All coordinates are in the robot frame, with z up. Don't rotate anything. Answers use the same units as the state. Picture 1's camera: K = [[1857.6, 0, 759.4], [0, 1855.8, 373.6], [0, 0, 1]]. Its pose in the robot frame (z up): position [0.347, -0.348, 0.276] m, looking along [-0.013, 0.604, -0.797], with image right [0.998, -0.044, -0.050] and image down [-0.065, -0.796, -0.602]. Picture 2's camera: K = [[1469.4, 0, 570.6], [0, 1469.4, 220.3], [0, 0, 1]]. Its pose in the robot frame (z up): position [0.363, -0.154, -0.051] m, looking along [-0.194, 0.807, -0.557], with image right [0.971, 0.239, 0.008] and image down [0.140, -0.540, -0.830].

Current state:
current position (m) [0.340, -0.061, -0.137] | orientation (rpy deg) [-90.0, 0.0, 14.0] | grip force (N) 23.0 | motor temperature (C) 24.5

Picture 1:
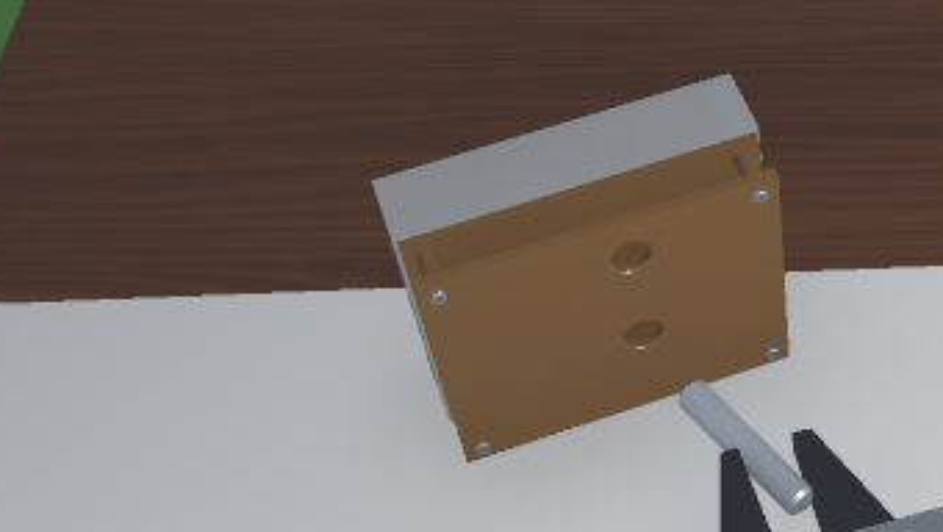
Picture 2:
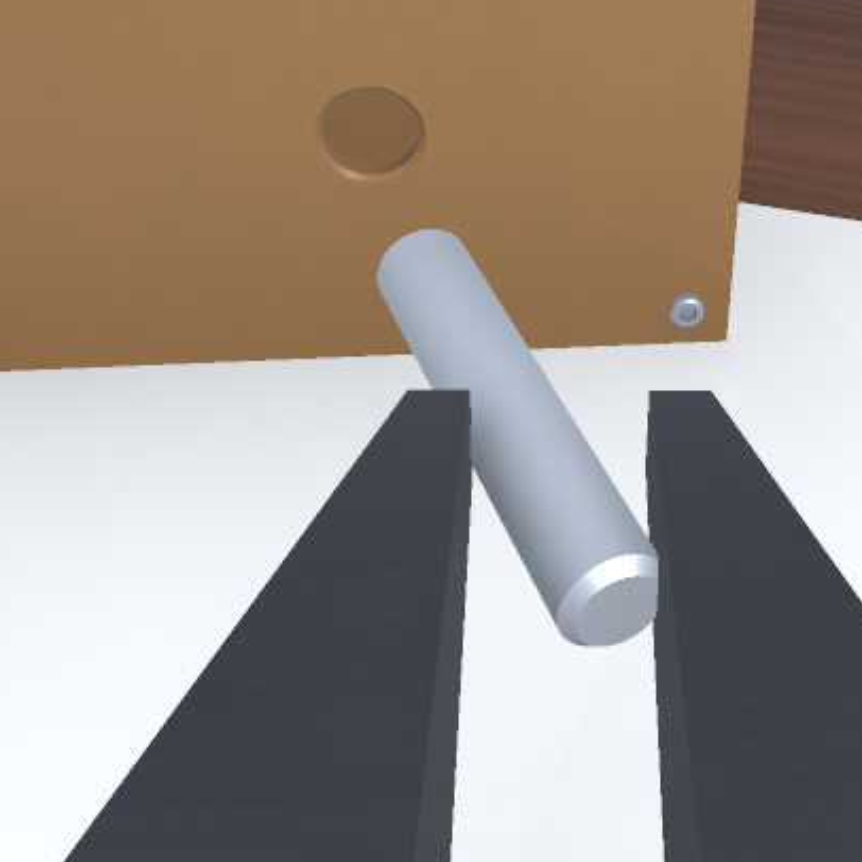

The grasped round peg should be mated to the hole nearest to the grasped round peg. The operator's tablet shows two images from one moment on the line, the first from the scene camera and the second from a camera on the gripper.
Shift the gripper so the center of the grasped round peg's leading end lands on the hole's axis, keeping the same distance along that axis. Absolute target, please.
[0.335, -0.063, -0.135]
